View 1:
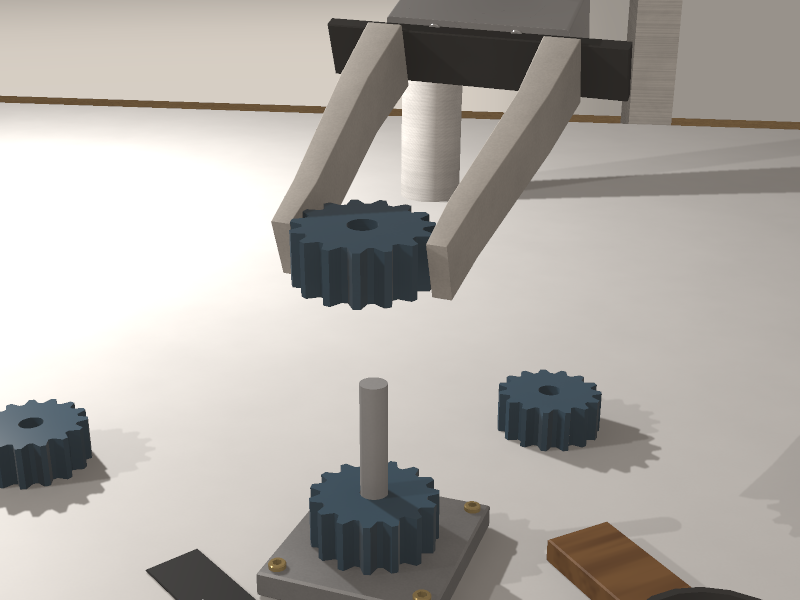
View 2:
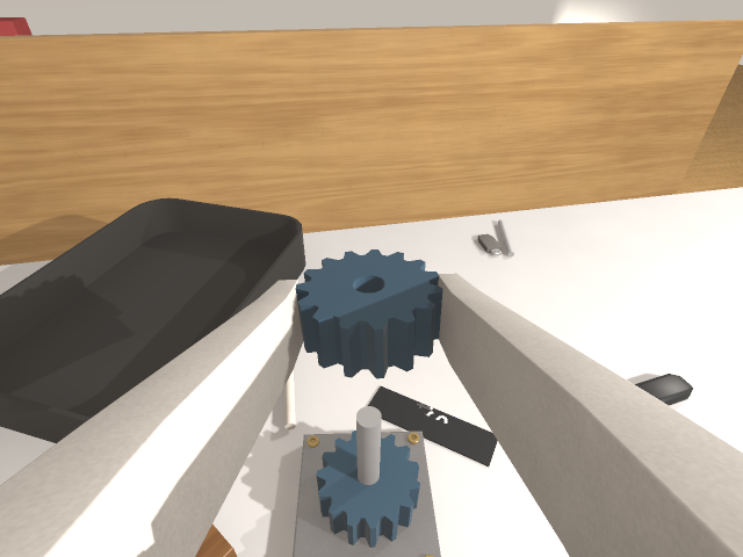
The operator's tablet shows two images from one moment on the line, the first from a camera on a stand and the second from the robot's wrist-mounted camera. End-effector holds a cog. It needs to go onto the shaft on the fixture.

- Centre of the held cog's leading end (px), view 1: (363, 278)
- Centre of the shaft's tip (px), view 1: (373, 383)
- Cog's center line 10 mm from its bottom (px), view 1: (362, 250)
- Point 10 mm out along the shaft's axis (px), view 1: (373, 356)
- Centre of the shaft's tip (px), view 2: (368, 416)
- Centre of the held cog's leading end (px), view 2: (370, 329)
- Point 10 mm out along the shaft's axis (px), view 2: (369, 400)
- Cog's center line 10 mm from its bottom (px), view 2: (369, 306)
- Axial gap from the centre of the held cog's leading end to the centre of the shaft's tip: 40.7 mm
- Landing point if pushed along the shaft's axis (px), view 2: (370, 402)
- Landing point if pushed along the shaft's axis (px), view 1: (364, 390)

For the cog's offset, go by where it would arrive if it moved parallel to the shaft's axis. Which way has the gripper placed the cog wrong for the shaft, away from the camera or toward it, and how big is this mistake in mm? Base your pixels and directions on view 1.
Toward the camera, 6.0 mm.

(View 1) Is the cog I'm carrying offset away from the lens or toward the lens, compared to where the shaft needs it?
It's offset toward the lens.

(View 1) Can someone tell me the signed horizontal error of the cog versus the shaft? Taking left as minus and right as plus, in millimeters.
-3.1 mm

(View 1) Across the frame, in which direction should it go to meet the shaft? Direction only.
right

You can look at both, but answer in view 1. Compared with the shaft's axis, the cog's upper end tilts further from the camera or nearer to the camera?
Nearer

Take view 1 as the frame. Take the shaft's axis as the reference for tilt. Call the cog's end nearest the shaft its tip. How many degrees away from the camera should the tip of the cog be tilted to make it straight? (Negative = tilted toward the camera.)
-5°

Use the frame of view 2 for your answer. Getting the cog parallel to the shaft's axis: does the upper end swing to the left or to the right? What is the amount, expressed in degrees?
Right, 2°

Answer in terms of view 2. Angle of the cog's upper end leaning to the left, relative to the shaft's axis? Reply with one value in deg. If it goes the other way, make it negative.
2

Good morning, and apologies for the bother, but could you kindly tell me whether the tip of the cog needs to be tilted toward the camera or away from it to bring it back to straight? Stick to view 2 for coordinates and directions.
Away
